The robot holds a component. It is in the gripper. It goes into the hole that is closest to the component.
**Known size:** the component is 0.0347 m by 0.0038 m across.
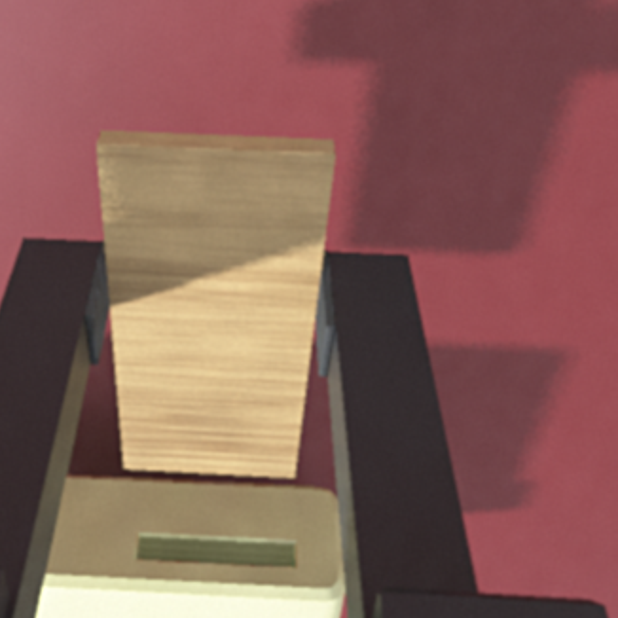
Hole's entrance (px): x=216, y=550
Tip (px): x=209, y=465
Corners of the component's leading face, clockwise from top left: x=126, y=452, x=293, y=461, x=294, y=478, x=124, y=468
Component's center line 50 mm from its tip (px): x=212, y=296
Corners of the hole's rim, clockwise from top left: x=138, y=534, x=294, y=542, x=295, y=566, x=135, y=558
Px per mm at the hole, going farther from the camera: 4.4
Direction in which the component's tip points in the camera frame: [-0.01, 0.82, 0.58]
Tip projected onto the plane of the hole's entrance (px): x=209, y=549
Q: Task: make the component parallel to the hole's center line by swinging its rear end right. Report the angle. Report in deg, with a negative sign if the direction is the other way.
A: -0.8
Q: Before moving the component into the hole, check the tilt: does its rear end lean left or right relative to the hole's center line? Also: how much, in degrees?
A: Right, 0.8°
